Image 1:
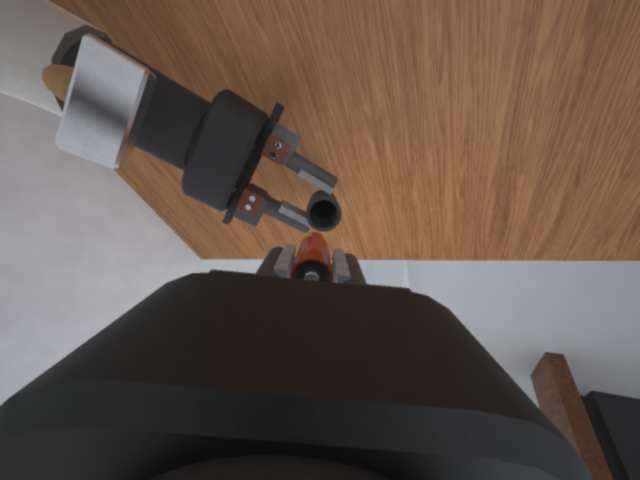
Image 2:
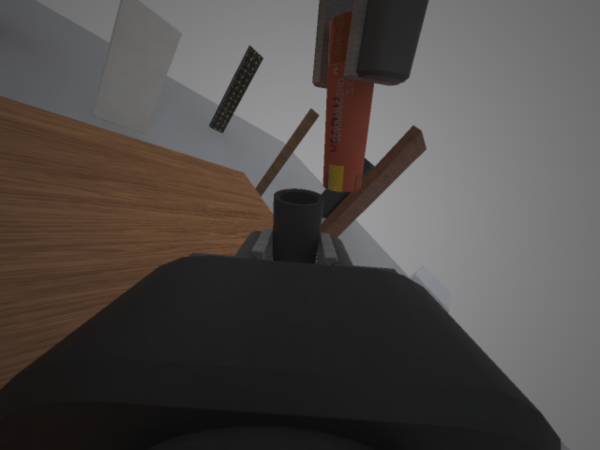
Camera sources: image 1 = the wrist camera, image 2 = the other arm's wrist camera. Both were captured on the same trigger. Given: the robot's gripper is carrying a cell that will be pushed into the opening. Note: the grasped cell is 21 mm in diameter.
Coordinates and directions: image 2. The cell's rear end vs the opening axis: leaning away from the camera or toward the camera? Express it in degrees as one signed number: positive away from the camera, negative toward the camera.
-2

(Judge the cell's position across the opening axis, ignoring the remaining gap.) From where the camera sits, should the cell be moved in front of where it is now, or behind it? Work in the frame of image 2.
in front

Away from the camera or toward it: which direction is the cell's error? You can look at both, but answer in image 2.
Away from the camera.
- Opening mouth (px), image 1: [323, 214]
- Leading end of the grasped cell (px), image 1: [314, 244]
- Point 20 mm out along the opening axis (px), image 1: [323, 219]
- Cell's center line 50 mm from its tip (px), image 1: [312, 265]
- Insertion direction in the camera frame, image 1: [0.01, -0.30, 0.95]
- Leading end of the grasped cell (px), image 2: [341, 186]
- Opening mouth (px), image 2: [299, 196]
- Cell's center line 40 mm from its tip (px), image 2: [348, 104]
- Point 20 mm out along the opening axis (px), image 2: [301, 159]
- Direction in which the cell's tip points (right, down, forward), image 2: [0.01, 0.88, 0.48]
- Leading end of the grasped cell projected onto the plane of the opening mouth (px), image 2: [339, 196]
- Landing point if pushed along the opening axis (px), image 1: [314, 242]

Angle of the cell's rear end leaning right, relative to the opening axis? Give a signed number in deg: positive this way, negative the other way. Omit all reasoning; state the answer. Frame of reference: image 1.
1

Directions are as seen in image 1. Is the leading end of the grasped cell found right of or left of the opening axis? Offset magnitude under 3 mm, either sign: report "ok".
Left
